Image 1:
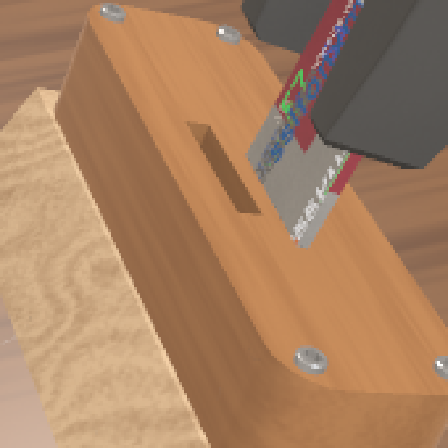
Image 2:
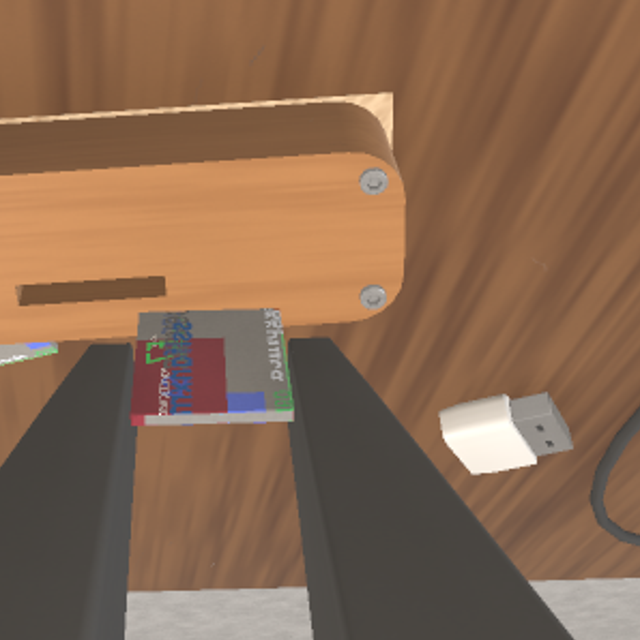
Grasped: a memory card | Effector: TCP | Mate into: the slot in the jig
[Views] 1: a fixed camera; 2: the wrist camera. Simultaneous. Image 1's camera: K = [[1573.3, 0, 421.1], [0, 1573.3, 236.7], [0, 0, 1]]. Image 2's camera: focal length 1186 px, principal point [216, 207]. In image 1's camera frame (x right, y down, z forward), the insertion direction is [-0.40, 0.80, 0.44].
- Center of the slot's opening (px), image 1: [222, 166]
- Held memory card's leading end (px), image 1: [275, 201]
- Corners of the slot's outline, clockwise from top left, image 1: [184, 121], [208, 124], [262, 215], [237, 212]
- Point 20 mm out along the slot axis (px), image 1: [266, 60]
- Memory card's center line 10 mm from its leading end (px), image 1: [306, 146]
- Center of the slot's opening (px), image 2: [91, 290]
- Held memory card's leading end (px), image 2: [209, 315]
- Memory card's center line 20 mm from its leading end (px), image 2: [211, 375]
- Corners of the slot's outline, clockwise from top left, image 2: [14, 285], [164, 275], [166, 296], [18, 306]
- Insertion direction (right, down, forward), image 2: [-0.03, -0.50, 0.87]
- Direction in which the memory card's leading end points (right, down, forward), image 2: [-0.02, -0.39, 0.92]
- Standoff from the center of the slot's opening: 7.5 mm
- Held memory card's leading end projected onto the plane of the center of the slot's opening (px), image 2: [208, 290]
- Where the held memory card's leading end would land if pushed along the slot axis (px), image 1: [257, 241]

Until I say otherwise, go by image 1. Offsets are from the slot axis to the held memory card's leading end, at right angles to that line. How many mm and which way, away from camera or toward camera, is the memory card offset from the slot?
18.4 mm toward the camera.

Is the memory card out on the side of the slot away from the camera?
No

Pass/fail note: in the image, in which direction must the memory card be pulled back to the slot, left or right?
Left

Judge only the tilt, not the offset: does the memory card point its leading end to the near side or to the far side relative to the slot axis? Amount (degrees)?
Near side, 4°

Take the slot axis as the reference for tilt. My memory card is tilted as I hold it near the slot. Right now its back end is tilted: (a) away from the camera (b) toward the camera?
a

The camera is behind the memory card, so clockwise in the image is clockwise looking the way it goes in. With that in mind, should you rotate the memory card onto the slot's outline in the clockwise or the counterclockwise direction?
Rotate it in the counterclockwise direction.

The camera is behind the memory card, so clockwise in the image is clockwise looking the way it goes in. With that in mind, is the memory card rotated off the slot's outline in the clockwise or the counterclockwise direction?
It's rotated off in the clockwise direction.

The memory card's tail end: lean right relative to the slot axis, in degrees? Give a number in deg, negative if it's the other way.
6

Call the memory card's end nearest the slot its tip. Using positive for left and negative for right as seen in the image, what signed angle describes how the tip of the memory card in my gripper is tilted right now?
6°

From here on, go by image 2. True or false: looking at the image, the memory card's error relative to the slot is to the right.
True

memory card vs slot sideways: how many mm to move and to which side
20.7 mm, left
